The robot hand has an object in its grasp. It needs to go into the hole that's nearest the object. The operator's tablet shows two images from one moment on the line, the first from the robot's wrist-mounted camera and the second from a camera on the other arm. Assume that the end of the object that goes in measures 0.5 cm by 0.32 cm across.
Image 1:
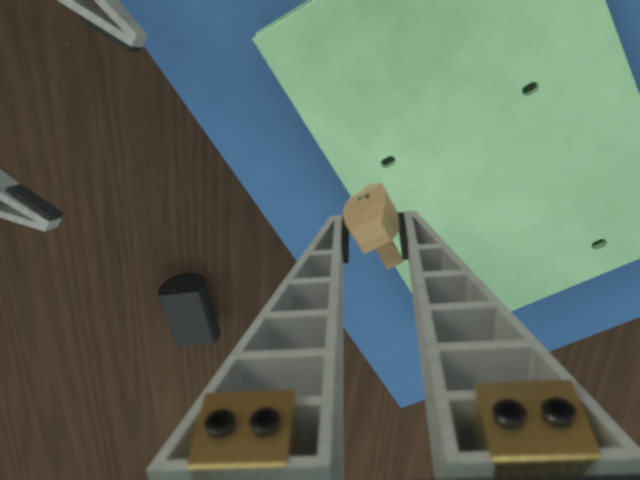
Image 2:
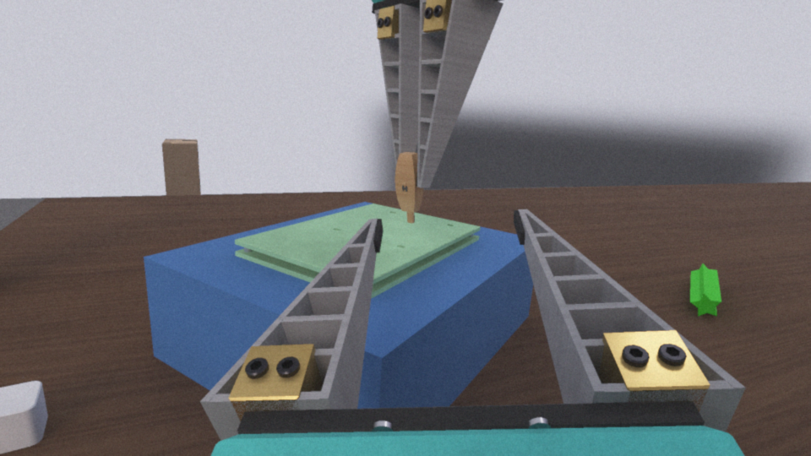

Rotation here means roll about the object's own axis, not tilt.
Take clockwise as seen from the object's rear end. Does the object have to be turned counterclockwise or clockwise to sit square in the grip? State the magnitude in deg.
Clockwise, 24°
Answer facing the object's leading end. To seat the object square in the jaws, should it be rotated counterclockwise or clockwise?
Counterclockwise
